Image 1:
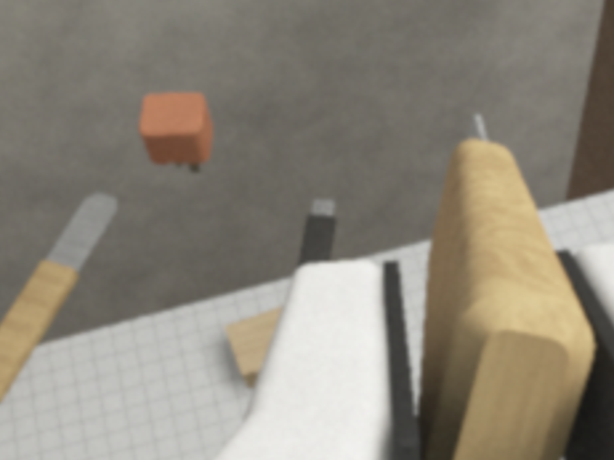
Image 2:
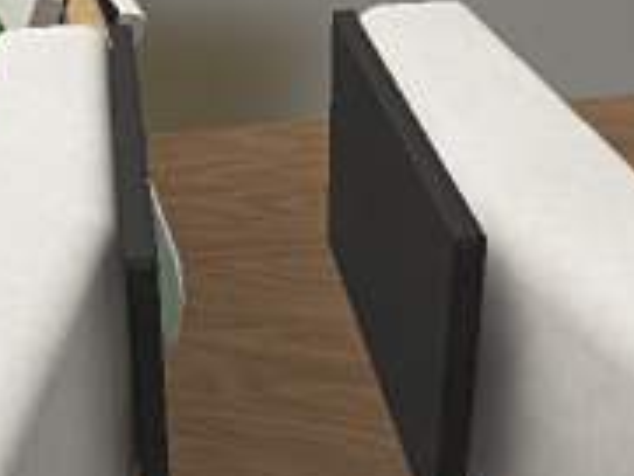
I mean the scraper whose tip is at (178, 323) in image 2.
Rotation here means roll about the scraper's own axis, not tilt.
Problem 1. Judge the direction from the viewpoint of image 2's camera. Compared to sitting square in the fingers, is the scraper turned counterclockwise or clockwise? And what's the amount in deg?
counterclockwise, 15.3°
